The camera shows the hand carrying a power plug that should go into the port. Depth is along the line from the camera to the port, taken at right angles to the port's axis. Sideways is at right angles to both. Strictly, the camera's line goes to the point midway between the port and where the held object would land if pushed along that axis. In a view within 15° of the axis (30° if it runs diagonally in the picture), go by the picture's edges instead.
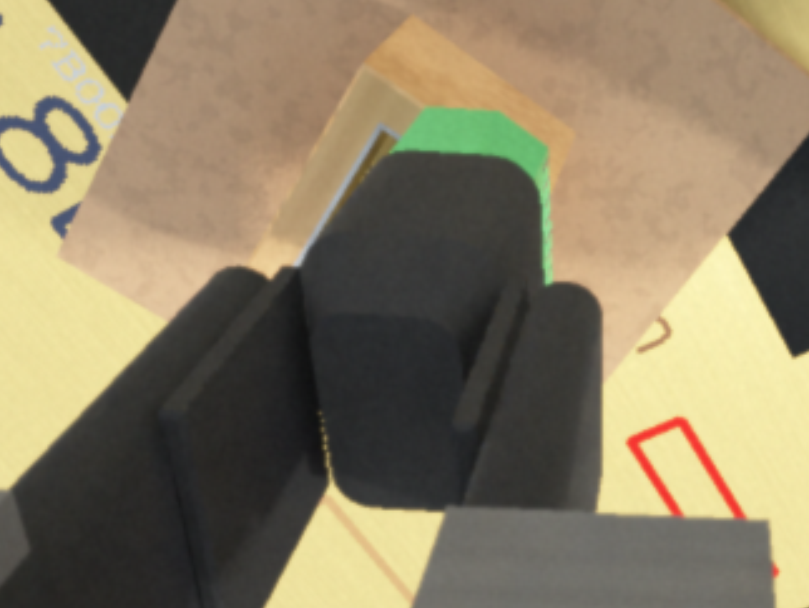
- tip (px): (493, 216)
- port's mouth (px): (383, 248)
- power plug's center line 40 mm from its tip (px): (395, 415)
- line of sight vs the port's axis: 29°
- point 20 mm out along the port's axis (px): (327, 333)
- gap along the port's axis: 2.3 mm
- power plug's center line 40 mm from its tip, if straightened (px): (394, 414)
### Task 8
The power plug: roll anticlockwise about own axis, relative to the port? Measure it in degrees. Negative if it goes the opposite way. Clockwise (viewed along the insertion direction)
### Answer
34
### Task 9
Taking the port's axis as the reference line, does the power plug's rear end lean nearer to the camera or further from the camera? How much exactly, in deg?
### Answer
0°
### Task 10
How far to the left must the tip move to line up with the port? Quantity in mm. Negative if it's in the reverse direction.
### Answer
8.0
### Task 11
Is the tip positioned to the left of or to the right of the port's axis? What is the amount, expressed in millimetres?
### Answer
right, 8.0 mm
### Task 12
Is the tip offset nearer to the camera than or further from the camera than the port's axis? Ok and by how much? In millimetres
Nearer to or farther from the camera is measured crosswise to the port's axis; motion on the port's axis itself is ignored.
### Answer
nearer, 11.2 mm
